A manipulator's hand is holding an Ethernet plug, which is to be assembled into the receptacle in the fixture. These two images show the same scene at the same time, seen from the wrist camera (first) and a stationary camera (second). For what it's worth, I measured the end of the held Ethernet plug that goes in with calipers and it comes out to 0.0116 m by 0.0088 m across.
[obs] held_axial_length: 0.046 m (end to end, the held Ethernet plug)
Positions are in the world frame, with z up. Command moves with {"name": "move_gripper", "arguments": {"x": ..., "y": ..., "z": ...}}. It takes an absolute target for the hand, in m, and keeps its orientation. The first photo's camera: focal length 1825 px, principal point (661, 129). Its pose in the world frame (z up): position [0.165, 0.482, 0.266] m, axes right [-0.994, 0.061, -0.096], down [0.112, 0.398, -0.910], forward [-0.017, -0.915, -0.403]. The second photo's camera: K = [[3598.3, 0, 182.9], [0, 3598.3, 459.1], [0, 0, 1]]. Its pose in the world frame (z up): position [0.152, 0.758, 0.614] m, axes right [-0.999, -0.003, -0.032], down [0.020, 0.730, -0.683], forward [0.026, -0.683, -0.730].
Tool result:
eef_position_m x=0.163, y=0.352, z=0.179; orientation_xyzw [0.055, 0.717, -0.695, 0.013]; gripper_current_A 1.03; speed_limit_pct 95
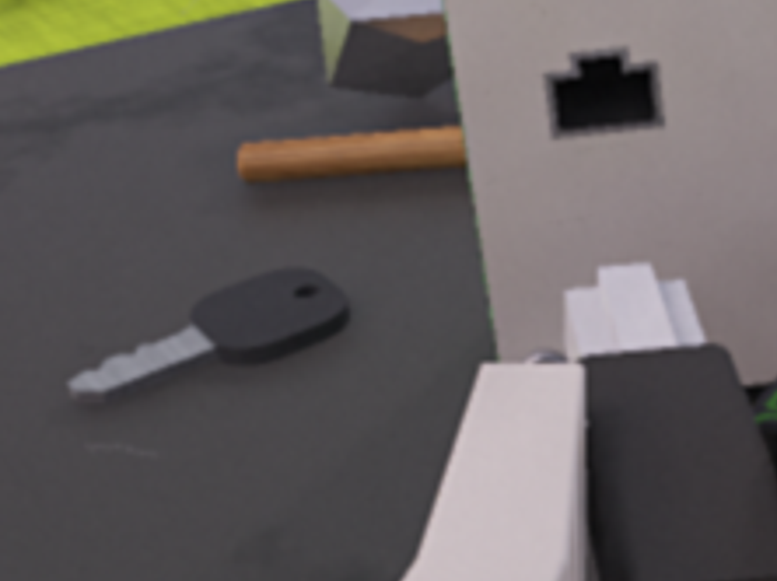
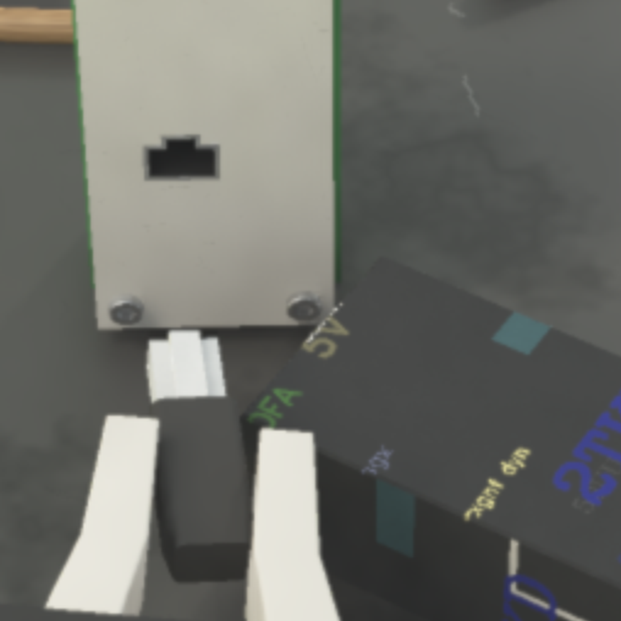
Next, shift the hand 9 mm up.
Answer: {"name": "move_gripper", "arguments": {"x": 0.163, "y": 0.352, "z": 0.188}}

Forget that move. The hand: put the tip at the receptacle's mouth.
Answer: {"name": "move_gripper", "arguments": {"x": 0.163, "y": 0.309, "z": 0.184}}

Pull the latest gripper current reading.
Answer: 1.03 A
